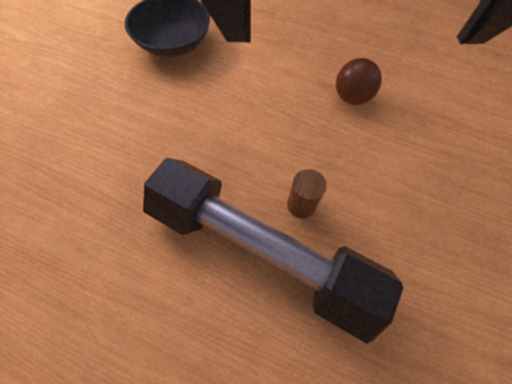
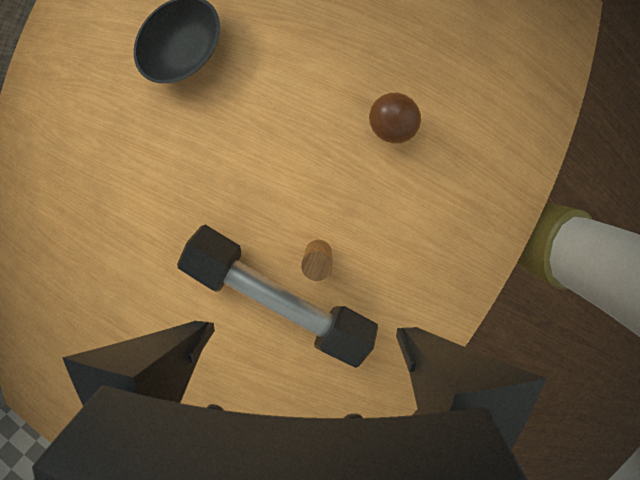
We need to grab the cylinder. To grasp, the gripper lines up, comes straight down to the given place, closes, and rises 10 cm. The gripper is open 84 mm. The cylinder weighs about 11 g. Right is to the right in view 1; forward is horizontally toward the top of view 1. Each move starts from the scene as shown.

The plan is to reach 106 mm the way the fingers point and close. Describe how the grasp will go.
The fingers miss it, and close on air.

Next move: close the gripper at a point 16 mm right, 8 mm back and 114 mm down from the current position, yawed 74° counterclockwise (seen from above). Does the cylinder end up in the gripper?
No

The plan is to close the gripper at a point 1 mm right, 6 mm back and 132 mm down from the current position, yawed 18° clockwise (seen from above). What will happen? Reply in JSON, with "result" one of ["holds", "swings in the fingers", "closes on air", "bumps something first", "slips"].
{"result": "holds"}

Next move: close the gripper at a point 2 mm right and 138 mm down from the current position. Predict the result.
It's held firmly, and lifts cleanly.

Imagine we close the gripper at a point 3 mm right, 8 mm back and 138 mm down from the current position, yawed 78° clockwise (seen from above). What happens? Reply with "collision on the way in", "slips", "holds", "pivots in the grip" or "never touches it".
collision on the way in

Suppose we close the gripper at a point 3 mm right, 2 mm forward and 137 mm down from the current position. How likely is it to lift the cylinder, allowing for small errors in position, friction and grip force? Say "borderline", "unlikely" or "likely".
likely

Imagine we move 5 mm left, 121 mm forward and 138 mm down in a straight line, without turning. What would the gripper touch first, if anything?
The ball
